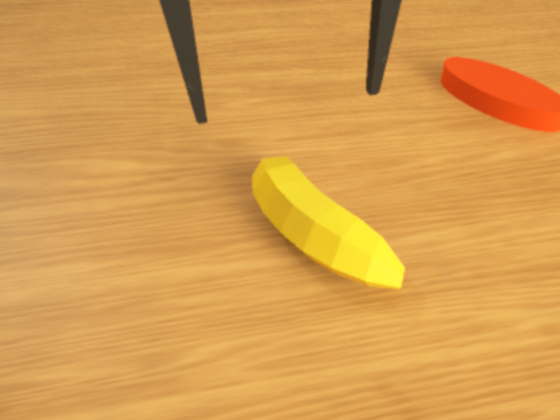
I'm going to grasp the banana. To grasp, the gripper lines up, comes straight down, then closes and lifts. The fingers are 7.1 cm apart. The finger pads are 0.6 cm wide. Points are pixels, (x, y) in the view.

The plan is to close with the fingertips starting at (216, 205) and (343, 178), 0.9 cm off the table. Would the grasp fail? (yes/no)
no
